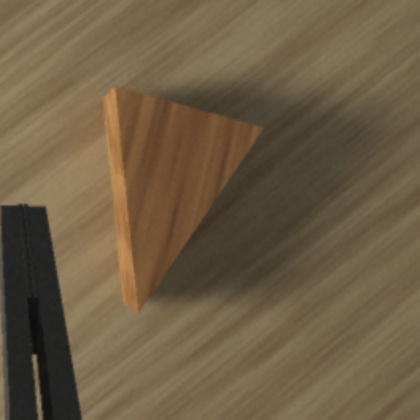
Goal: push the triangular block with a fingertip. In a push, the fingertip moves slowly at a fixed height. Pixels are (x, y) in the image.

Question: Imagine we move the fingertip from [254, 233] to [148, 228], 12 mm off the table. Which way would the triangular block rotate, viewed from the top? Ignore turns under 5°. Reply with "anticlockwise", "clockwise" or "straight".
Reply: clockwise
